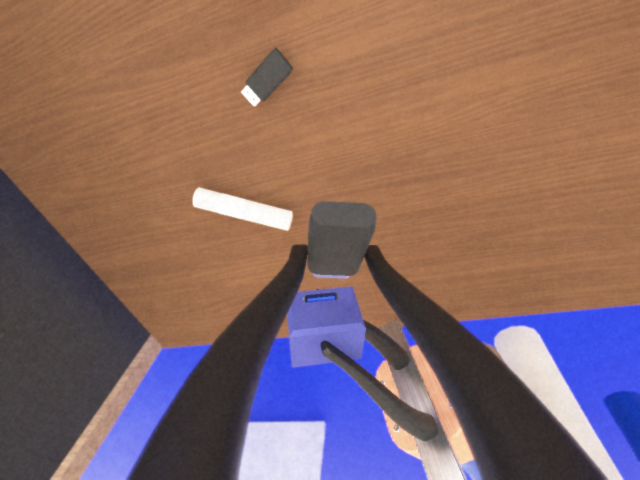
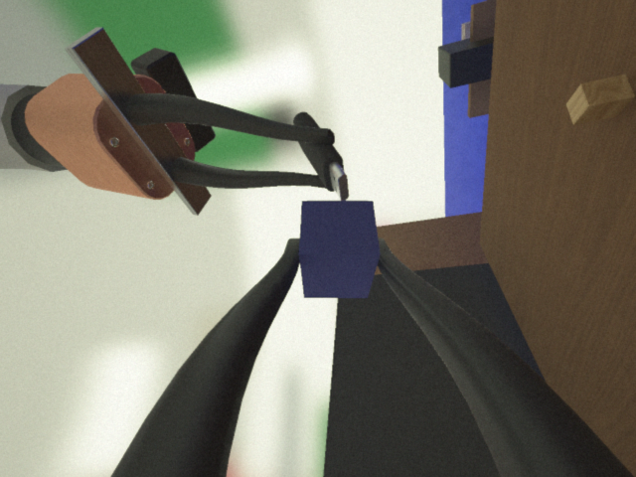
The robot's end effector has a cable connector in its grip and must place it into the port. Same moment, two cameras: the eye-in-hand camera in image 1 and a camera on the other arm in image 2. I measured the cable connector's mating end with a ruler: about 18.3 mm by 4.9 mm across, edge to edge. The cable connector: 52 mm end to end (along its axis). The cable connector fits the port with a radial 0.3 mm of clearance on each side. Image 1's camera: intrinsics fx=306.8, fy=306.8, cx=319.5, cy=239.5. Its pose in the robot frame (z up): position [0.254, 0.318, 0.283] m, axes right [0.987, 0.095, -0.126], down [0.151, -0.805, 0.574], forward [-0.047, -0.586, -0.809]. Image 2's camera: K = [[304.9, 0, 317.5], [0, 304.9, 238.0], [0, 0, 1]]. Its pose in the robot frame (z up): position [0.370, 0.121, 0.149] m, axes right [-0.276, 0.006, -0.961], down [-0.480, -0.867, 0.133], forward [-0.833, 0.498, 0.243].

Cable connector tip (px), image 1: (331, 273)
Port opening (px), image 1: (321, 297)
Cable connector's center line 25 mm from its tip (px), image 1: (336, 250)
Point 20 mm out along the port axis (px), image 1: (321, 269)
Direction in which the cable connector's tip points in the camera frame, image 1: [-0.05, 0.49, 0.87]
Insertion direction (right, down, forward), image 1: [0.00, 0.80, 0.60]
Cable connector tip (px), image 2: (343, 188)
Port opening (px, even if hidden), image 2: (349, 225)
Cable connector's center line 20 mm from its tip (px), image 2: (326, 163)
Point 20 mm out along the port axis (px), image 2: (347, 193)
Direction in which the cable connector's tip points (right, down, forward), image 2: [0.40, 0.74, -0.54]
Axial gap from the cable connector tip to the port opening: 18.8 mm
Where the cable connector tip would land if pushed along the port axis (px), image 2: (345, 218)
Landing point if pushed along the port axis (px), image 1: (330, 299)

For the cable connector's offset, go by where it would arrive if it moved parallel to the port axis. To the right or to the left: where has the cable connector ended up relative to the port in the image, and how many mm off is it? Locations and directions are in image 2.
To the left, 1.7 mm

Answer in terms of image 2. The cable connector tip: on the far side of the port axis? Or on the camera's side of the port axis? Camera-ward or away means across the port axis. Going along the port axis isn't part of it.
Camera's side

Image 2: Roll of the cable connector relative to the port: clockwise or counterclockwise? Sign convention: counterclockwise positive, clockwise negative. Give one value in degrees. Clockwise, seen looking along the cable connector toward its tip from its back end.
-9

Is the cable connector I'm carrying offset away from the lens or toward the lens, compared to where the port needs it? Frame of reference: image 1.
It's offset toward the lens.

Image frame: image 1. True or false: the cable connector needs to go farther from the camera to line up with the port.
True

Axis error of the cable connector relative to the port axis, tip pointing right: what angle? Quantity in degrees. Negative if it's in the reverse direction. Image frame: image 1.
-4

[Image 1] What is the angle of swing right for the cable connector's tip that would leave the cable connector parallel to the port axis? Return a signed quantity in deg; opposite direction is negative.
4
